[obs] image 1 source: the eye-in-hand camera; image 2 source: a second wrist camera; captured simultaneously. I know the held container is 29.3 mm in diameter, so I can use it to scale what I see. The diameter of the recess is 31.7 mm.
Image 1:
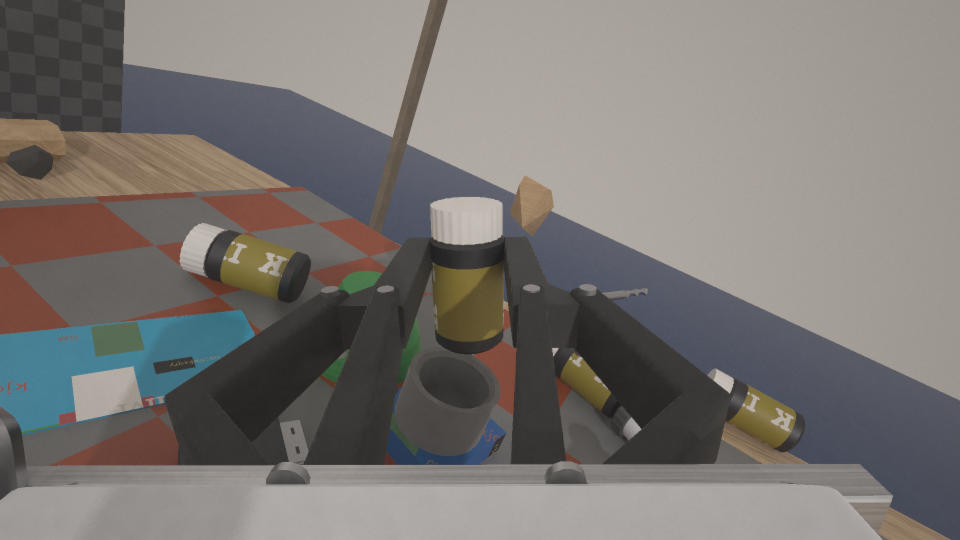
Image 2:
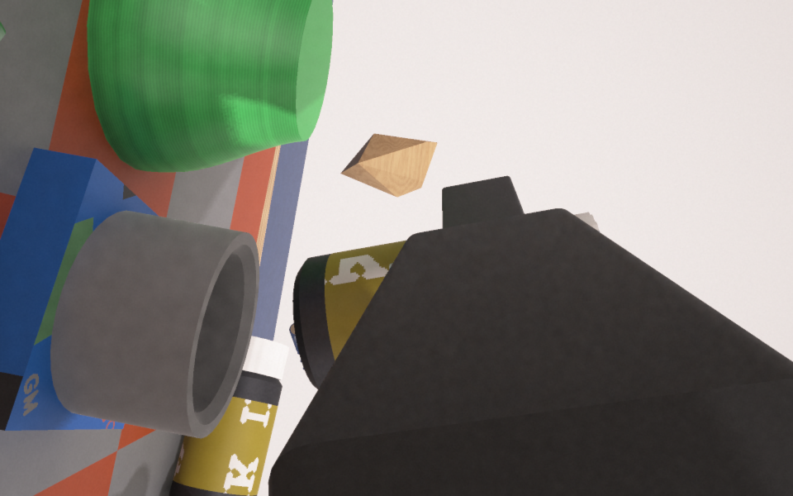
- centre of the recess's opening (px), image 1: (456,377)
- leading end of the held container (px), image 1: (469,338)
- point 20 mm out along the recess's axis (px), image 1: (471,340)
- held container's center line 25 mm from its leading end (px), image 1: (468,285)
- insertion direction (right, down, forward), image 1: [-0.34, 0.86, 0.38]
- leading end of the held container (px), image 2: (313,327)
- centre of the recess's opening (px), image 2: (228,333)
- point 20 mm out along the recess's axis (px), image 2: (327,352)
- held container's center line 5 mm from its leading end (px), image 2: (336,324)
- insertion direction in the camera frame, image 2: [-0.98, -0.18, 0.03]
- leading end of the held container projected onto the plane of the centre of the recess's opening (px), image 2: (241,314)
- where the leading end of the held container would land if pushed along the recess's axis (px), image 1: (458,366)
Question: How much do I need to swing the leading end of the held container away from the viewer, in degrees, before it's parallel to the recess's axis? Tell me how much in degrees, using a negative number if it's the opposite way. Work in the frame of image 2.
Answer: -9
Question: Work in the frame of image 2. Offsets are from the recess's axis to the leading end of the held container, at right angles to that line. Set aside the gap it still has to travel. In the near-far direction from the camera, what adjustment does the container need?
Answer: Move it nearer the camera.
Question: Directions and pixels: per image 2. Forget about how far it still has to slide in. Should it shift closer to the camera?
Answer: Yes
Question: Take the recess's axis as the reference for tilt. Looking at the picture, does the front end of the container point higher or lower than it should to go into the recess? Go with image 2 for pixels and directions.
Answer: lower
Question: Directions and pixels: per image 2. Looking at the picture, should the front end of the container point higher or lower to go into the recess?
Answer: higher
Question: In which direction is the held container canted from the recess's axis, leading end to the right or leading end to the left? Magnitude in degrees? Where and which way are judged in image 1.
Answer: 21 degrees right
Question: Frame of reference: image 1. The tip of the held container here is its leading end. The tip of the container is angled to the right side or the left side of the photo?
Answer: It is angled to the right side.
